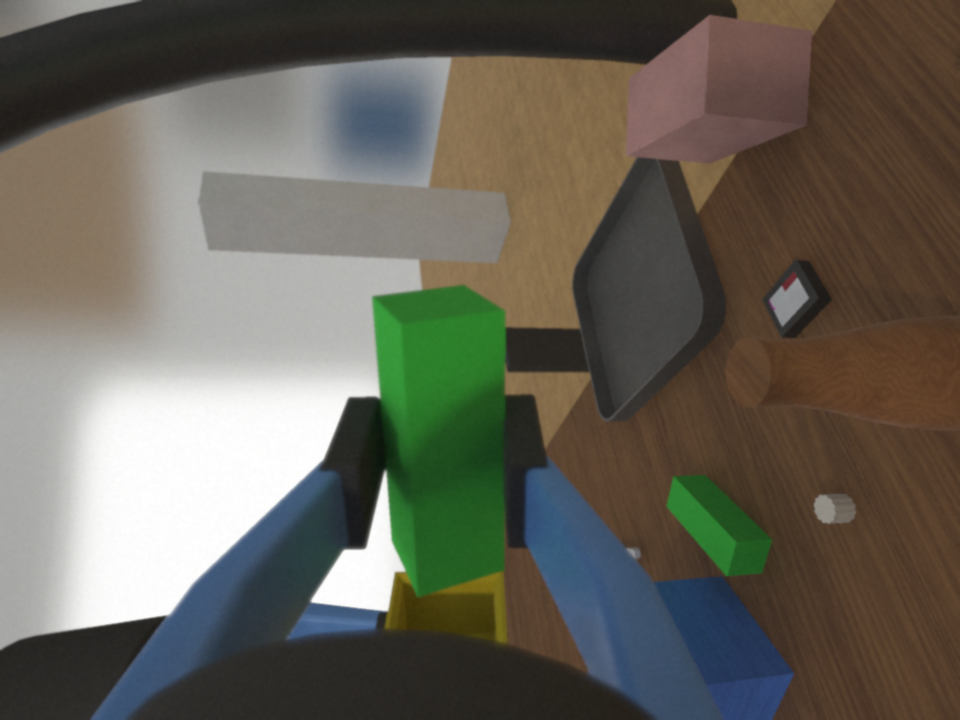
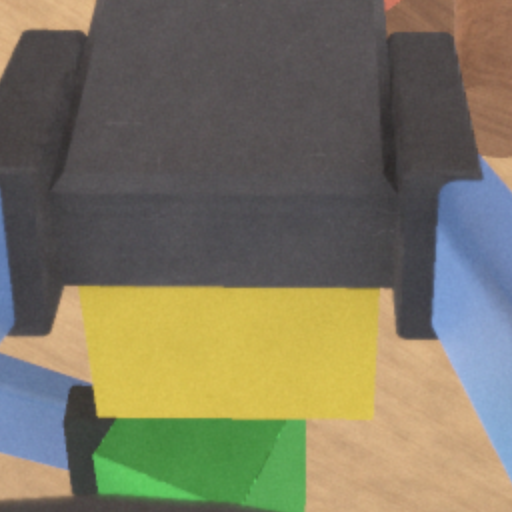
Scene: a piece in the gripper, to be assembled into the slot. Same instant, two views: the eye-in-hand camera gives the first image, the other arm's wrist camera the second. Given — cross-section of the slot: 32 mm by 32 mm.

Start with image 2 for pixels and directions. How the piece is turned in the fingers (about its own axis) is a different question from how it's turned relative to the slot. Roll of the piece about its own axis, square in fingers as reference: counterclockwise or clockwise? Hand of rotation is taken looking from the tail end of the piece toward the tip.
counterclockwise
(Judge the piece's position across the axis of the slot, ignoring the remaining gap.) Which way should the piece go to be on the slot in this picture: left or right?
right
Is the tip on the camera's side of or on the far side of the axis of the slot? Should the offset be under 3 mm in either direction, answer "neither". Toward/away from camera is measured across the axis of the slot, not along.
neither
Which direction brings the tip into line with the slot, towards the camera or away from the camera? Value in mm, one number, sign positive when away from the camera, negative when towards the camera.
-2
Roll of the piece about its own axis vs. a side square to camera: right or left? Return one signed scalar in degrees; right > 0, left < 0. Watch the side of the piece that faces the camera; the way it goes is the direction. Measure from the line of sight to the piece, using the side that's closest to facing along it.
-31
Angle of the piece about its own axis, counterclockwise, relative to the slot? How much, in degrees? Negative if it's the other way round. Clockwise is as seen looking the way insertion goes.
23
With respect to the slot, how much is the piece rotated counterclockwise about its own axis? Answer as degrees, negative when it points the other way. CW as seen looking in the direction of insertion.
23
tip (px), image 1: (445, 556)
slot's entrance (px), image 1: (446, 611)
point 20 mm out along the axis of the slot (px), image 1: (444, 561)
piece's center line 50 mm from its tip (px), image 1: (439, 405)
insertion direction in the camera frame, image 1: [0.01, 0.93, 0.38]
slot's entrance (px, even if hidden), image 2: (242, 310)
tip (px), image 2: (202, 418)
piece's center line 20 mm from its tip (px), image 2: (207, 489)
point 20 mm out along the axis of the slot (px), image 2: (245, 393)
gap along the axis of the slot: 28 mm
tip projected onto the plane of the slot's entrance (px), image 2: (193, 304)
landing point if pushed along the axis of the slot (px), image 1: (448, 628)
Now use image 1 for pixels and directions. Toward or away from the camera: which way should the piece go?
Away from the camera
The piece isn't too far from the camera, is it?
No, it isn't.
